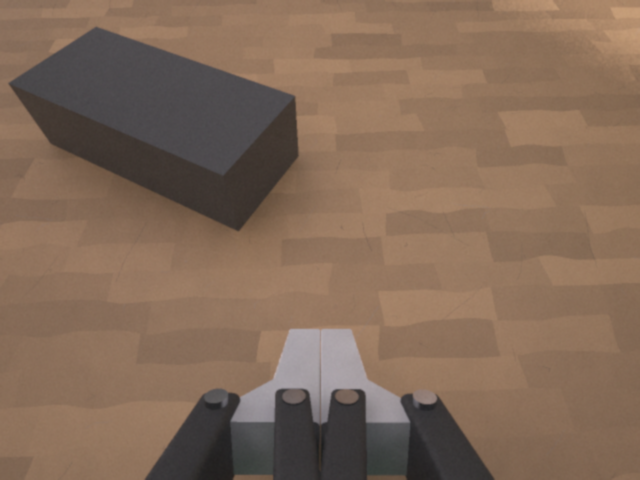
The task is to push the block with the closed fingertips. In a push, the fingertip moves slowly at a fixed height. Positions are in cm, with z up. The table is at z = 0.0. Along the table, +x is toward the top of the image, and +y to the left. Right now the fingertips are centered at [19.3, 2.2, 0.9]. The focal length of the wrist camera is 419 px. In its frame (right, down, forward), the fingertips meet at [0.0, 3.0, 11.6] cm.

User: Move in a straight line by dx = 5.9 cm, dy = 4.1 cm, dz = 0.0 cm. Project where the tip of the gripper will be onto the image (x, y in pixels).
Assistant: [206, 187]

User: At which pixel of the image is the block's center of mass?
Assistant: [162, 121]

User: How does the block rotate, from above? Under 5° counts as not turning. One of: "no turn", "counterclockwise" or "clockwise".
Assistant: no turn
